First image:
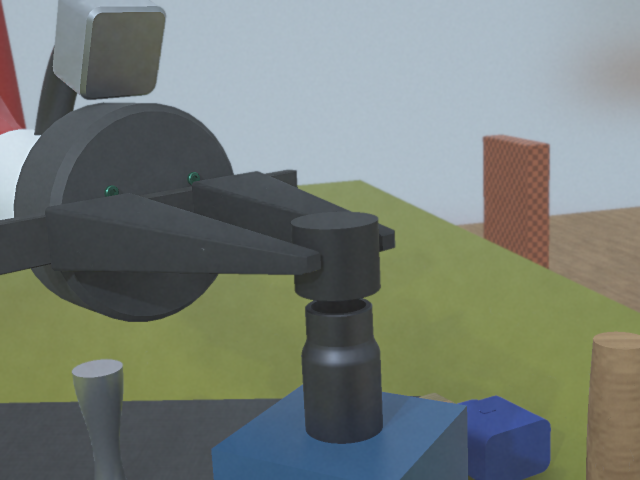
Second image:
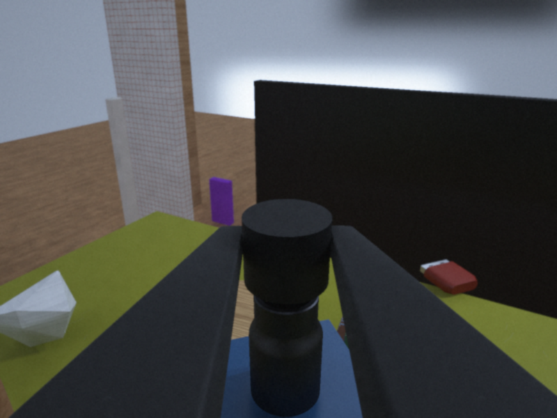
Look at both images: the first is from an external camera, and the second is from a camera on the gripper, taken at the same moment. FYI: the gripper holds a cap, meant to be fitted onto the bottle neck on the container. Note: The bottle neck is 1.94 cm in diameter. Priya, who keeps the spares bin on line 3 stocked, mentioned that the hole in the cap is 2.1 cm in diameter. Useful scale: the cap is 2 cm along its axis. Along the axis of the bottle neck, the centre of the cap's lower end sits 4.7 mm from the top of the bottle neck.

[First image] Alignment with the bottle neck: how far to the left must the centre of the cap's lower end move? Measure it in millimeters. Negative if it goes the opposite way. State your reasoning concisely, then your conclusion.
Lower end at (337, 289), bottle neck at (338, 305)
Gap along the axis ≈ 4.7 mm
Pushed straight on, it lands at (338, 305)
Its miss has a component of 0.0 px to the right
Scale that way ≈ 3.5 px/mm
Offset = 0.0 / 3.5 = 0.0 mm
So: 0.0
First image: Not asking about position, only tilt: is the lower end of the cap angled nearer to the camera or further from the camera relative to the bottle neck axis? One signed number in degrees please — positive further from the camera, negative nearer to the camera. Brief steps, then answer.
Lower end at (337, 289)
20 mm back along its center line: (334, 220)
If it were straight, that would be at (334, 220)
The difference has a component of 0.0 px further from the camera
At about 0.71 px/mm, that's 0.0 / 0.71 = 0.0 mm
Its top leans asin(0.0 / 20) = 0° that way
So: 0
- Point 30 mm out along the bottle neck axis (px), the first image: (333, 201)
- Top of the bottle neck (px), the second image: (286, 292)
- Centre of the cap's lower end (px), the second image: (286, 279)
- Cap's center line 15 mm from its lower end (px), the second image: (286, 232)
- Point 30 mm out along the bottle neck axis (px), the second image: (287, 198)
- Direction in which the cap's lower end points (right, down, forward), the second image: [0.00, 0.92, 0.40]
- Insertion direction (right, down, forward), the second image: [0.00, 0.92, 0.40]
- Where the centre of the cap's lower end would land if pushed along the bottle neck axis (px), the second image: (286, 292)
